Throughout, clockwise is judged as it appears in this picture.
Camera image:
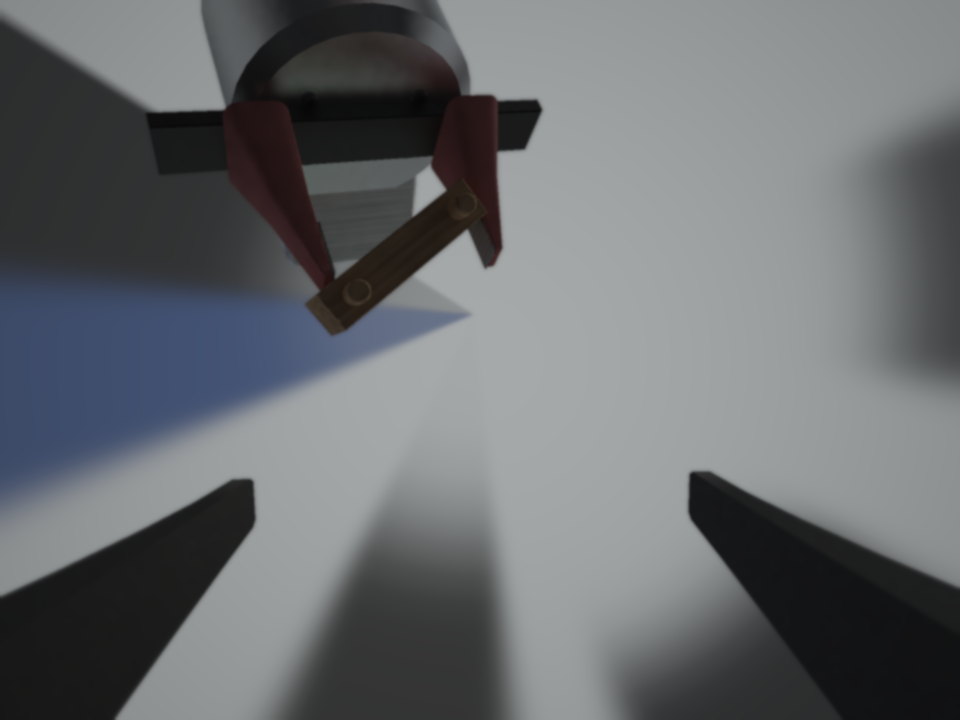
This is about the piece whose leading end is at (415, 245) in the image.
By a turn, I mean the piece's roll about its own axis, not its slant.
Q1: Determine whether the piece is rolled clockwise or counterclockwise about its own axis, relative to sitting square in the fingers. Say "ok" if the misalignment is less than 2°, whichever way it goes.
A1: counterclockwise
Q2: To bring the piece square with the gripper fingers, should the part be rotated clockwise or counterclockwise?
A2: clockwise
